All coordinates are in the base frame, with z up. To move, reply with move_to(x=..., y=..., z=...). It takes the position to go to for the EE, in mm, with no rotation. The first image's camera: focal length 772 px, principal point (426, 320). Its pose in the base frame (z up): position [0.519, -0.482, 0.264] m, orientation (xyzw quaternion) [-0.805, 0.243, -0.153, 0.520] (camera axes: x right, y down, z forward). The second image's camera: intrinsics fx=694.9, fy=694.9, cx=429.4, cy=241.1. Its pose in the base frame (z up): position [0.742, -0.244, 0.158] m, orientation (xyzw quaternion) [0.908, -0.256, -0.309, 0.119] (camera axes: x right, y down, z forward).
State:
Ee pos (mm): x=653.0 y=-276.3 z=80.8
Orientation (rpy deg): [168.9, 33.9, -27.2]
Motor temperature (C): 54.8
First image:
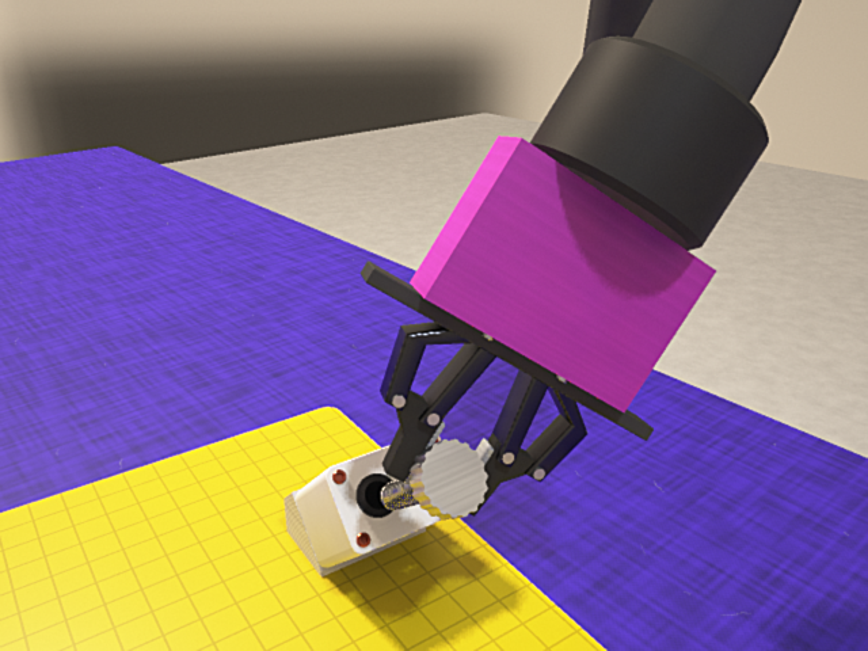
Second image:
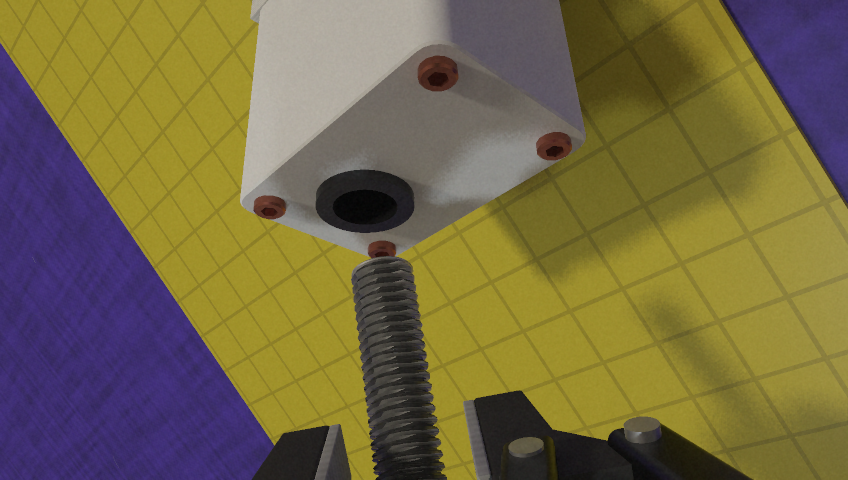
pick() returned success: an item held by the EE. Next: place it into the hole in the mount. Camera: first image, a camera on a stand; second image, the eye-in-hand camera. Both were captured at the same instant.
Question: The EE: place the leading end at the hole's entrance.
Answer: move_to(x=652.4, y=-264.6, z=74.5)
